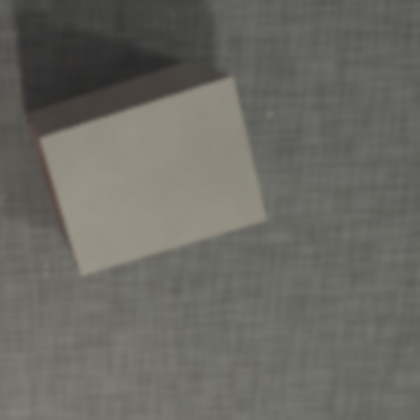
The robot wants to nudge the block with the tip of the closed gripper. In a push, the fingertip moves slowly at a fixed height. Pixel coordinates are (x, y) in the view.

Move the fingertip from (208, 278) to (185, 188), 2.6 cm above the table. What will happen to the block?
It slides, and turns counterclockwise by about 20° (seen from above).
